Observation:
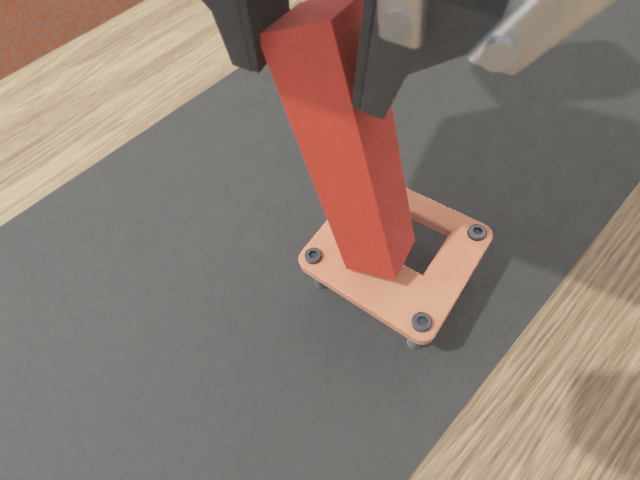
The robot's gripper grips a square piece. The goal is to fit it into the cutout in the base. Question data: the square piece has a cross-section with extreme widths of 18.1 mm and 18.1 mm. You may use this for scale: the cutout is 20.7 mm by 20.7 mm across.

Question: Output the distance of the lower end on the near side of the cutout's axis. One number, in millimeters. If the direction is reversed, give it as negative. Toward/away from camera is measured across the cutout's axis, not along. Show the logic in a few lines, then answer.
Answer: Lower end at (380, 254), cutout at (411, 238)
Gap along the axis ≈ 4.1 mm
Pushed straight in, it lands at (380, 259)
Its miss has a component of 25.0 px to the near side
Scale that way ≈ 2.44 px/mm
Offset = 25.0 / 2.44 = 10.2 mm
Answer: 10.2
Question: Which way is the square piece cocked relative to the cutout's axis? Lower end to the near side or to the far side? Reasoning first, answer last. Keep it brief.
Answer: Lower end at (380, 254)
50 mm back along its center line: (344, 124)
If it were straight, that would be at (385, 152)
The difference has a component of 33.6 px to the far side
At about 3.08 px/mm, that's 33.6 / 3.08 = 10.9 mm
Its top leans asin(10.9 / 50) = 13° that way, so its lower end points to the near side
Answer: Near side
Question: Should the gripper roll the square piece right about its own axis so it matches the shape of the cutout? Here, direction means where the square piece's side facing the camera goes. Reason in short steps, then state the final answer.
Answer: Across its lower end, its midline runs from (357, 249) to (405, 259)
Matched to the cutout, that would run from (359, 246) to (403, 262)
So it's rolled about 10° right
Answer: No
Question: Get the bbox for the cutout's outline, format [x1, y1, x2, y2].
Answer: [371, 206, 451, 274]
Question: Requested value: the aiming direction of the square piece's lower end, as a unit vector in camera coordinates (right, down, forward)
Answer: [0.29, 0.69, 0.66]
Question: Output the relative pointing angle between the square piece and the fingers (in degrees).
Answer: 27°
